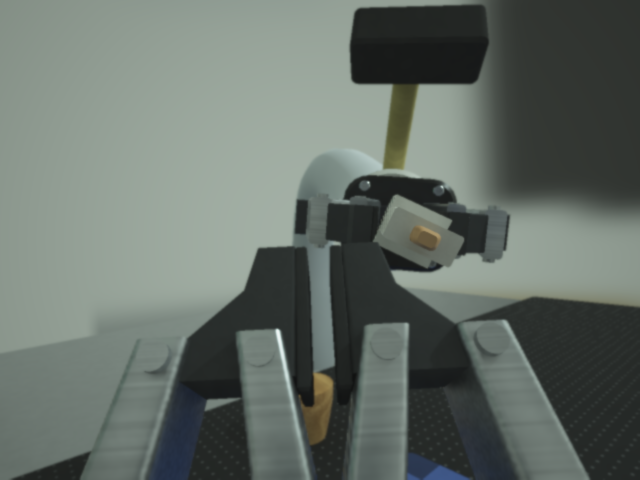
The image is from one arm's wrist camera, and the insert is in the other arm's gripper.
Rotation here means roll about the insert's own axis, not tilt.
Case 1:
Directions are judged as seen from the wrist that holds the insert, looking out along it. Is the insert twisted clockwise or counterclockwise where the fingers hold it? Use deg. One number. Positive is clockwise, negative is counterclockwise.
-21
